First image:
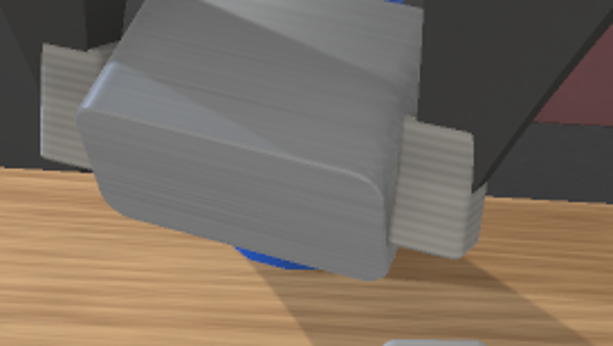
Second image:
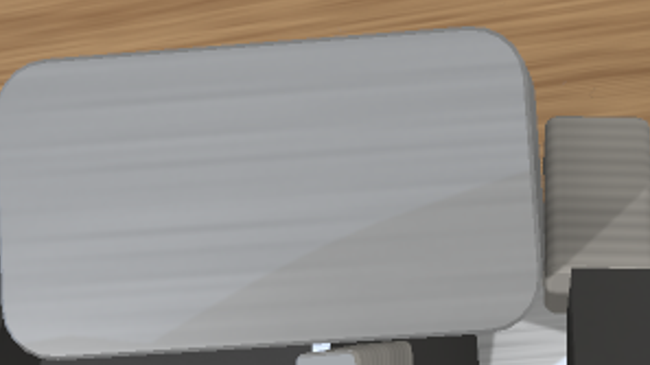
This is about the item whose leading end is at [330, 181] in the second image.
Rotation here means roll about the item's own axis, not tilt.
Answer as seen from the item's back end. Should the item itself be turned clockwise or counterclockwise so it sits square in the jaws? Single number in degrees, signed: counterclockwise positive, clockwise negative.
-5.2

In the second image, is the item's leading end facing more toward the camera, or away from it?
Away
